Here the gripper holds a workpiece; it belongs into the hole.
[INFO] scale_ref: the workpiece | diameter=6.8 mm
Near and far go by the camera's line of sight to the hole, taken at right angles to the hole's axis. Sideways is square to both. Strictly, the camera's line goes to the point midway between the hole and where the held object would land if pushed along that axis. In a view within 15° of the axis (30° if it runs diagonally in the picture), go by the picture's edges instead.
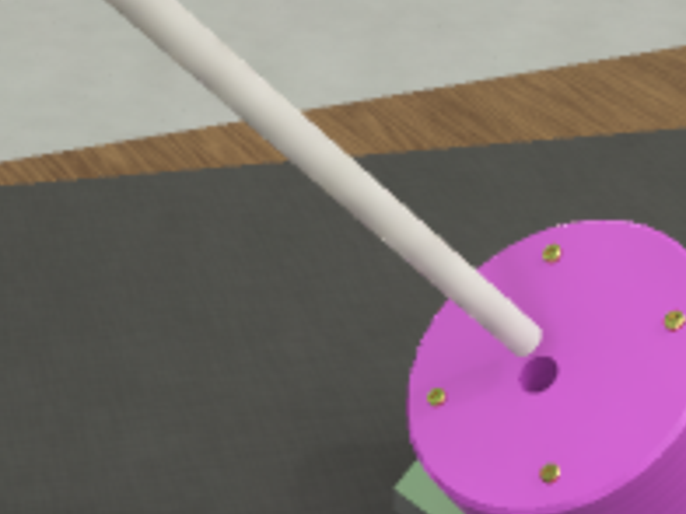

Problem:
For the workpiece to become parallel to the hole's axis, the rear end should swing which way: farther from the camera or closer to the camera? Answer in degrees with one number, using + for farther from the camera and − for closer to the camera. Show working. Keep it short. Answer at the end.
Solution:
If it were straight, the workpiece would be seen about 41° from end-on
It's seen about 56° from end-on
Its rear end leans 56 - 41 = 15° farther from the camera, so its tip points closer to the camera
So: -15

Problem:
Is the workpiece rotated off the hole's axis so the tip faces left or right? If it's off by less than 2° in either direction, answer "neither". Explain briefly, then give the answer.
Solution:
Tip at x=527, y=341
50 mm back along its center line: x=341, y=177
If it were straight, that would be at x=411, y=171
The difference has a component of 61.9 px left
At about 6.2 px/mm, that's 61.9 / 6.2 = 10.0 mm
Its rear end leans asin(10.0 / 50) = 12° that way, so its tip points right
So: right

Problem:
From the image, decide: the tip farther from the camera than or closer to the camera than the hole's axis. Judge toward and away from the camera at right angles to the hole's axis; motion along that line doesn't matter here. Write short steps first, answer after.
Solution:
Tip at x=527, y=341, hole at x=538, y=374
Gap along the axis ≈ 5.0 mm
Pushed straight in, it lands at x=537, y=355
Its miss has a component of 15.8 px farther from the camera
Scale that way ≈ 4.0 px/mm
Offset = 15.8 / 4.0 = 4.0 mm
So: farther
